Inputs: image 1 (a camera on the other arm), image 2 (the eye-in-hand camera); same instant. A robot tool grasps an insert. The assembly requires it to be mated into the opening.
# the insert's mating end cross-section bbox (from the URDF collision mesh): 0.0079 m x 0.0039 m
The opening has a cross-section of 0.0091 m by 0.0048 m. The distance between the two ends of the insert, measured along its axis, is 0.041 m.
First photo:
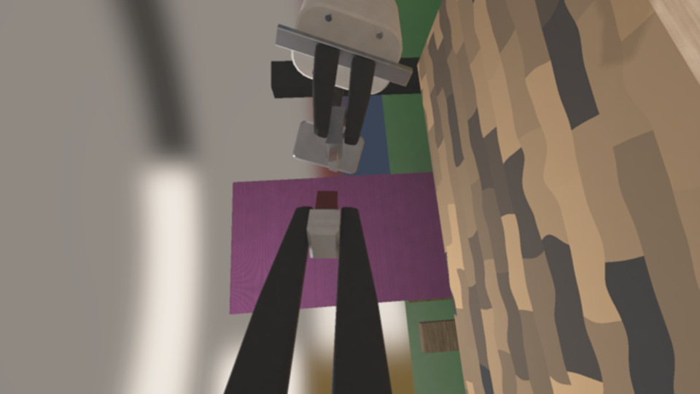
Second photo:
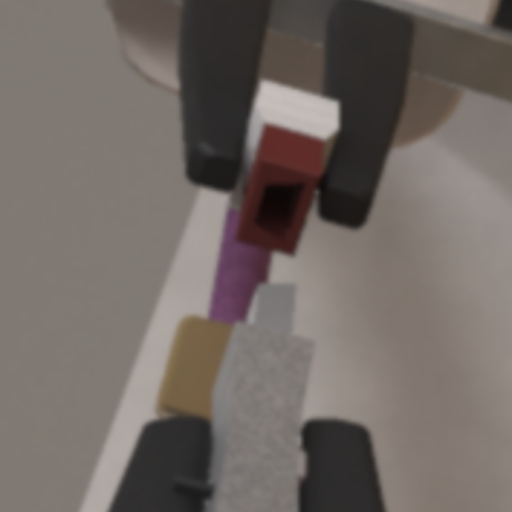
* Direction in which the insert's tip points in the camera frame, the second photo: [0.04, -0.65, 0.76]
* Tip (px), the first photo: [332, 166]
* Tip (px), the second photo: [269, 304]
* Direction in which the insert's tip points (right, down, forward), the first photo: [-0.05, 0.76, -0.64]
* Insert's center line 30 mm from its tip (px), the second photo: [249, 503]
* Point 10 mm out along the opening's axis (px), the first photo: [329, 186]
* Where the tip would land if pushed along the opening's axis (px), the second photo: [280, 208]
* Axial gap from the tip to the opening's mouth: 25.0 mm

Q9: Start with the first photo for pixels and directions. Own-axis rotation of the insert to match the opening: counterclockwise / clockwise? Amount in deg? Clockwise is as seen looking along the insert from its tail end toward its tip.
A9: 0°
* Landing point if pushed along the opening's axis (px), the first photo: [329, 202]
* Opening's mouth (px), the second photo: [277, 208]
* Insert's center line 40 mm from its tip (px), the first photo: [338, 115]
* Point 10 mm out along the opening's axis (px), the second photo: [273, 244]

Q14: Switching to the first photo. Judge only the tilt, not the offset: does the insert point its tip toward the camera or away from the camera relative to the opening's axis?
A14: Away

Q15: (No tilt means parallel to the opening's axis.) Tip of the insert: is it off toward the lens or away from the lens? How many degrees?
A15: Away from the lens, 9°
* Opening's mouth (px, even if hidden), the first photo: [328, 201]
